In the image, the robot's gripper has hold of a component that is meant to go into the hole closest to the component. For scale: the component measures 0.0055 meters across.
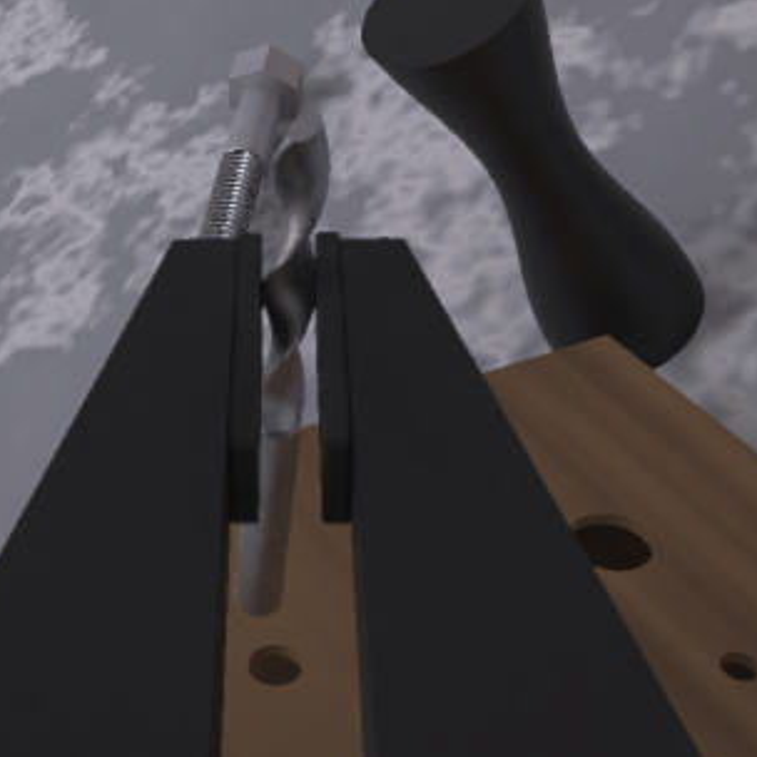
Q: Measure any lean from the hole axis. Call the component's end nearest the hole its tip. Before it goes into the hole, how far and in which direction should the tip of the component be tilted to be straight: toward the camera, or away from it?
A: 9° toward the camera
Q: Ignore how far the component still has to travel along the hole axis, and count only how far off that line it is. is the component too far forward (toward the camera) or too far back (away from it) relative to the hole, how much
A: too far back, 1 mm
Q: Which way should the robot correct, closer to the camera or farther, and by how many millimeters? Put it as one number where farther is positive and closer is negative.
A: -1 mm
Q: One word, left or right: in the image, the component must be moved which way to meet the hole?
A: right
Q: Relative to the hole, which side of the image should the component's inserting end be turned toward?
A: Right
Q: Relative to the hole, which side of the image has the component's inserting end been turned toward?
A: Left
